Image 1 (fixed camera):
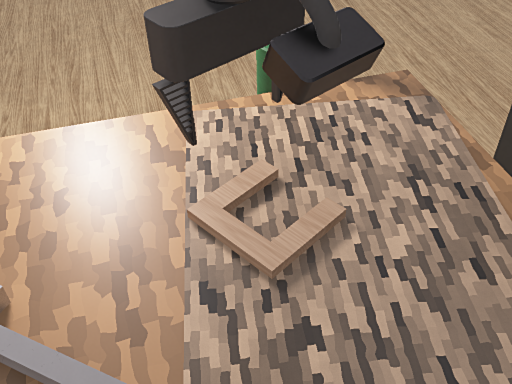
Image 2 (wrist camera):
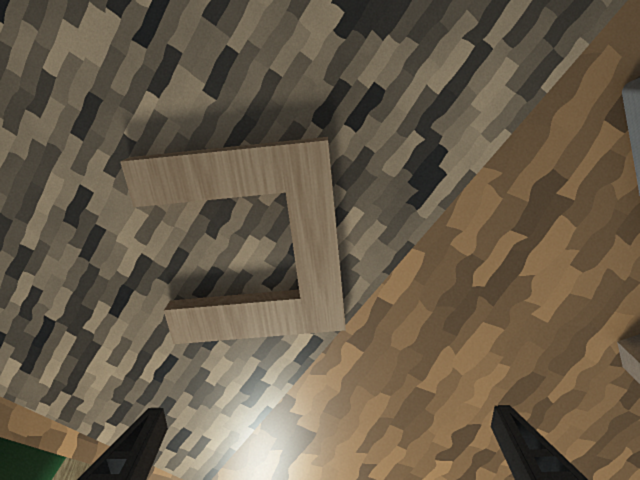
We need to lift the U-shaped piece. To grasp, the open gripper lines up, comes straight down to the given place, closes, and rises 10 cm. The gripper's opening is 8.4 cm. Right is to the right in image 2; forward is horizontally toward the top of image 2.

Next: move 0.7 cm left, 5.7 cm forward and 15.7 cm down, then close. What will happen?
The fingers miss it, and close on air.

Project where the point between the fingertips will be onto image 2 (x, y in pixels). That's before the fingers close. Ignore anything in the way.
(314, 115)

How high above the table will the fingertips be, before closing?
0.2 cm

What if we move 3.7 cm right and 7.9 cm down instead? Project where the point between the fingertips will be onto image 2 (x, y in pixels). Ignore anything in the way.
(411, 274)

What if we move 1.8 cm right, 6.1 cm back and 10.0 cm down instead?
(359, 356)

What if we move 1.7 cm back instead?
(327, 464)
